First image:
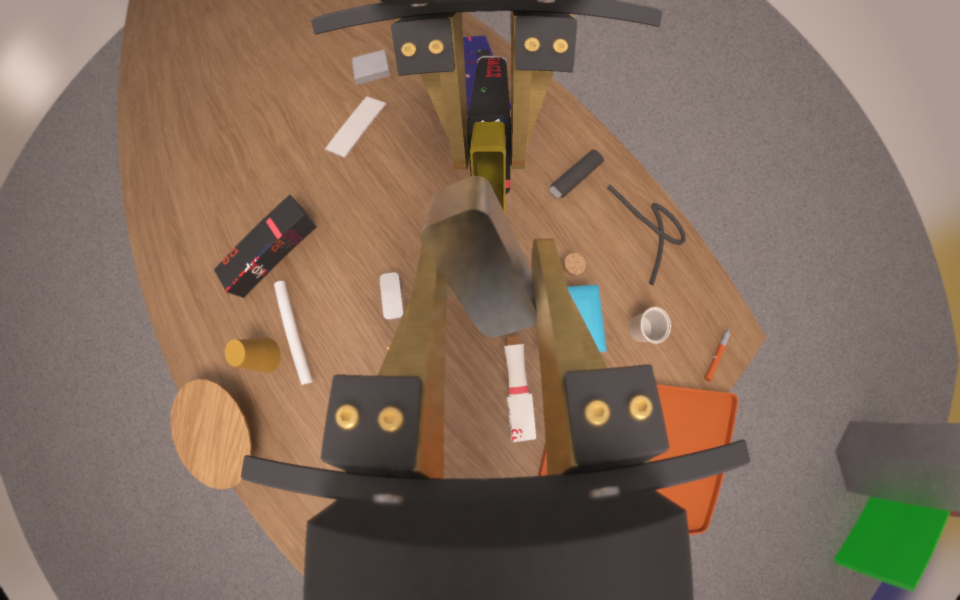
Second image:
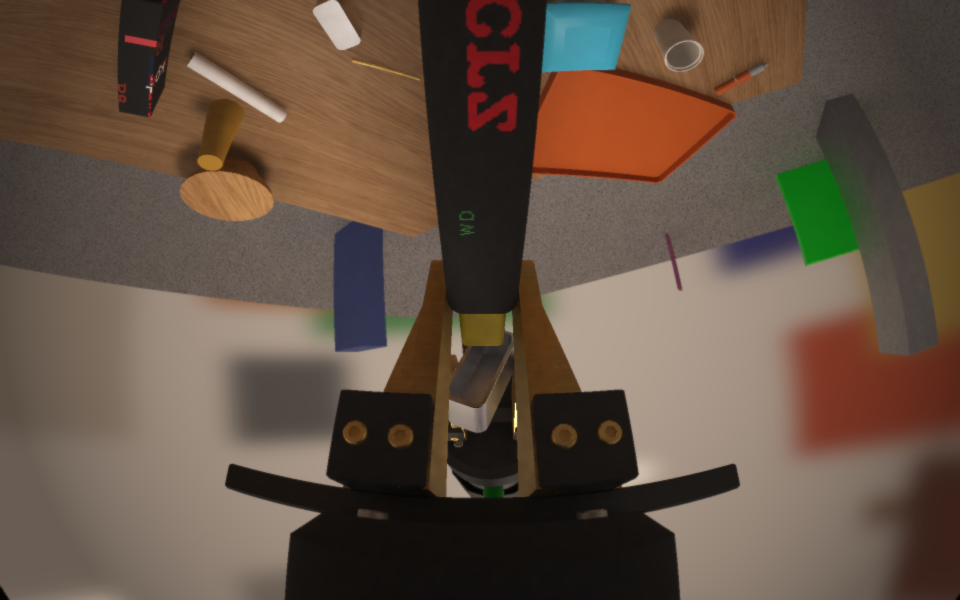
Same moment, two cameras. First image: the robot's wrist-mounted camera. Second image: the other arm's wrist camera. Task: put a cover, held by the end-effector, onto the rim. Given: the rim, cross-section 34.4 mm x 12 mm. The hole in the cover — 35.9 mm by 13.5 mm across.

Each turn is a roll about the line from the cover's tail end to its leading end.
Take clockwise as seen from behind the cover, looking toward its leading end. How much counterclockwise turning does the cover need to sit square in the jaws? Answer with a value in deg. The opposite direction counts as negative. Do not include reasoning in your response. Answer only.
-22

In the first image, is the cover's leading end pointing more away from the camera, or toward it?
Away
